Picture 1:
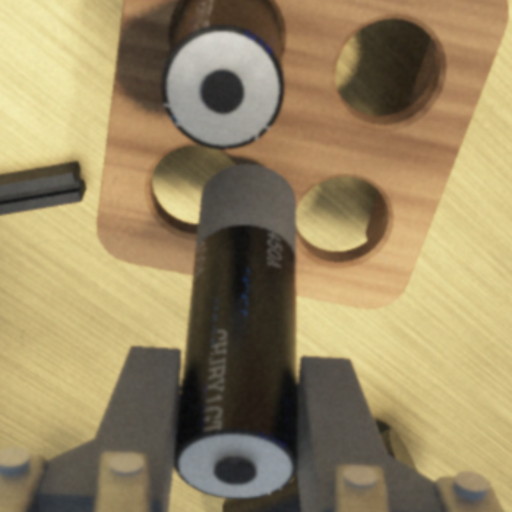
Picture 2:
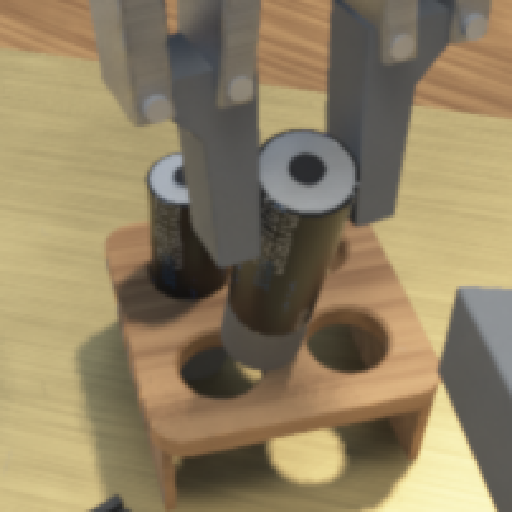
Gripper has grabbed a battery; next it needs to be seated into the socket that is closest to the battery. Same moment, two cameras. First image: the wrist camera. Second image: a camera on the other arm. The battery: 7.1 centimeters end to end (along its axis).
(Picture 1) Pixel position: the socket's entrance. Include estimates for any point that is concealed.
x=197, y=193
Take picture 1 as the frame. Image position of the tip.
x=248, y=203
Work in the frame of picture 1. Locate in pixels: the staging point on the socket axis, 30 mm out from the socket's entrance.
x=189, y=256
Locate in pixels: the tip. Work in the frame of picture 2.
x=261, y=333
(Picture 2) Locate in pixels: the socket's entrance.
x=220, y=362
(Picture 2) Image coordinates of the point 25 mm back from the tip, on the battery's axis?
x=274, y=285
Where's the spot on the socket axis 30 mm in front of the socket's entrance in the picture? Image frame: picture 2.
x=221, y=282
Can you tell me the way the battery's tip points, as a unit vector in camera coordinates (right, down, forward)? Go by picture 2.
[-0.05, 0.46, 0.89]
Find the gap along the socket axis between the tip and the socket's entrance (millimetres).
5.3
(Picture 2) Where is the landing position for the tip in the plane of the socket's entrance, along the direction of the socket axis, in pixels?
x=260, y=347
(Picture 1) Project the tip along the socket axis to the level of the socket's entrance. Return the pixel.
x=248, y=193
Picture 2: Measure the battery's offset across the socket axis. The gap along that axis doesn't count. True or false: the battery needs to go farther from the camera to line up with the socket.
False
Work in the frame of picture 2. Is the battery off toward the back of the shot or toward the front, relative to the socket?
Toward the back
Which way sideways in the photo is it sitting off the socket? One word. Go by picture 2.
right
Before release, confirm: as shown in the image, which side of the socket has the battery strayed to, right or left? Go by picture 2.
Right
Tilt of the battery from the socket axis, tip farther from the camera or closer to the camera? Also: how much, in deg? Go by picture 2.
13° farther
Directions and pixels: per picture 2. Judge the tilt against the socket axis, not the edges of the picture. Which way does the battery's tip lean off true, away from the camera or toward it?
Away
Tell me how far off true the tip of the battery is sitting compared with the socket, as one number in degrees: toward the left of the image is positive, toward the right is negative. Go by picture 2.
5°
